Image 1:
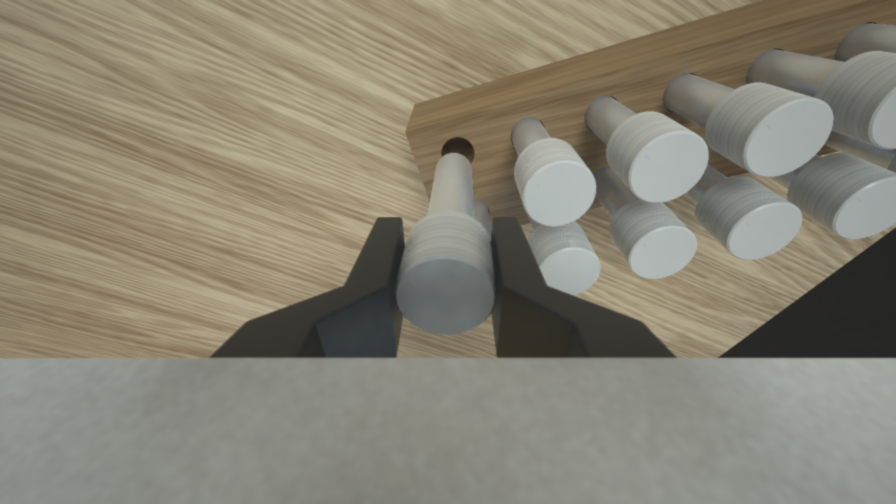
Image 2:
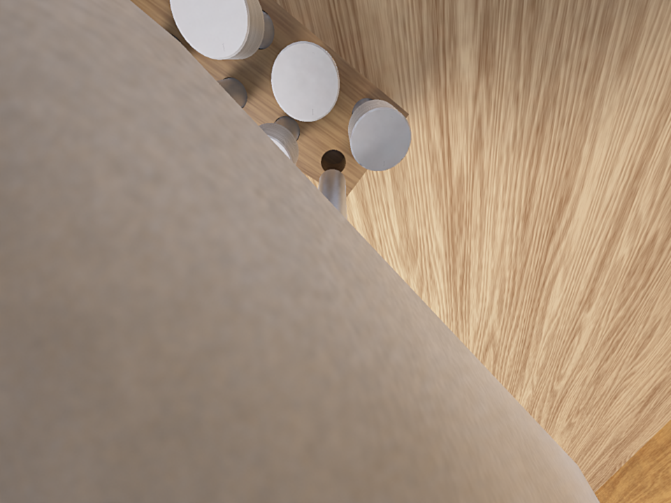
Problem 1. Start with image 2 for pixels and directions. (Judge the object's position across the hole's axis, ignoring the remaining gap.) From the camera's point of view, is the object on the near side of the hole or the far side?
The far side.
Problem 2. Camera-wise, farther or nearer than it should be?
Farther
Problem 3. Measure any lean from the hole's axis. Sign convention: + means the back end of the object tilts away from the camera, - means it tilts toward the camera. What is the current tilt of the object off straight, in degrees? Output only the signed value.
+3
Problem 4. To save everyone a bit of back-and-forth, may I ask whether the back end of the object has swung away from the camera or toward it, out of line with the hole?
Away
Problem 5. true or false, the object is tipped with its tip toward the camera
true
